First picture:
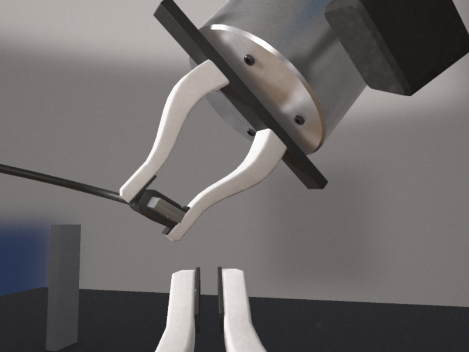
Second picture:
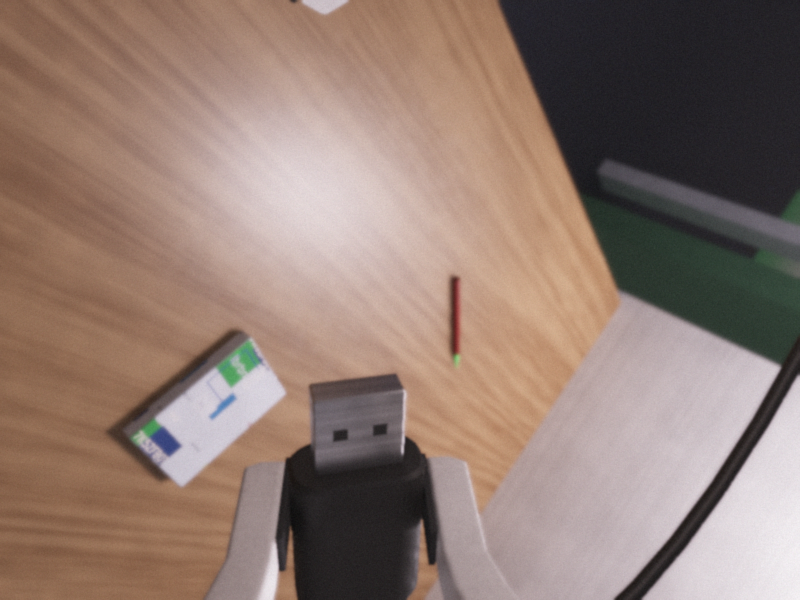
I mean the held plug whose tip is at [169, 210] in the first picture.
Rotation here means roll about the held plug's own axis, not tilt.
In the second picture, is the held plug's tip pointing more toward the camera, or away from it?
toward
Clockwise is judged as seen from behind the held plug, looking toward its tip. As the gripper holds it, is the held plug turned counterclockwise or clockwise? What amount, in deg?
clockwise, 11°
